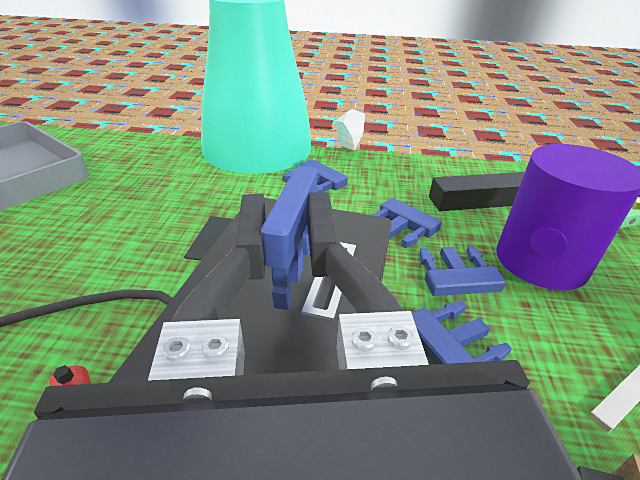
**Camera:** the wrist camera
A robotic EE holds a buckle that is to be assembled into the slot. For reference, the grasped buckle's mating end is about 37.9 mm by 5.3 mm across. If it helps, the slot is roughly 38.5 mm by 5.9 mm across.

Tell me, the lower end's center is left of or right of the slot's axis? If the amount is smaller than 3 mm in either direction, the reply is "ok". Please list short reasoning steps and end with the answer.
Lower end at [293, 276], slot at [331, 275]
Gap along the axis ≈ 8.3 mm
Pushed straight in, it lands at [293, 292]
Its miss has a component of 37.3 px left
Scale that way ≈ 2.53 px/mm
Offset = 37.3 / 2.53 = 14.7 mm
Answer: Left

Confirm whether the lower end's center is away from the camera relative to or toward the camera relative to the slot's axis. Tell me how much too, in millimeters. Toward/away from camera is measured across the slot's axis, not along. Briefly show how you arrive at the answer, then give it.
Lower end at [293, 276], slot at [331, 275]
Gap along the axis ≈ 8.3 mm
Pushed straight in, it lands at [293, 292]
Its miss has a component of 18.1 px toward the camera
Scale that way ≈ 1.75 px/mm
Offset = 18.1 / 1.75 = 10.3 mm
Answer: Toward, 10.3 mm

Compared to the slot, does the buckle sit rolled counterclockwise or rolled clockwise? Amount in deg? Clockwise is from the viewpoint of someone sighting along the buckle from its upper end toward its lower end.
Counterclockwise, 3°

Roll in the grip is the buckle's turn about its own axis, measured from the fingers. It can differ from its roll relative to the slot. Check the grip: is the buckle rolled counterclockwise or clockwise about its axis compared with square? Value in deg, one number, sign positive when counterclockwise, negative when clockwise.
-17

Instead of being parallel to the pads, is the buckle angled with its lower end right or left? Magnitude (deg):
0°

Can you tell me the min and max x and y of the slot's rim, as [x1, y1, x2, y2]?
[311, 245, 348, 310]

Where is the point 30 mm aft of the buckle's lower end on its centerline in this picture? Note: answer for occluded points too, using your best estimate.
[292, 208]

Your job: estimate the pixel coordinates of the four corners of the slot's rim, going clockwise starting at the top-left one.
[334, 245], [348, 248], [327, 310], [311, 307]

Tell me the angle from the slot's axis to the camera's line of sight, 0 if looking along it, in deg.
48°

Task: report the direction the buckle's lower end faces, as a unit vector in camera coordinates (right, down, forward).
[-0.02, 0.79, 0.61]

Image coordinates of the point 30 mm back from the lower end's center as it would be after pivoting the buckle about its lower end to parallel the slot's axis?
[292, 208]
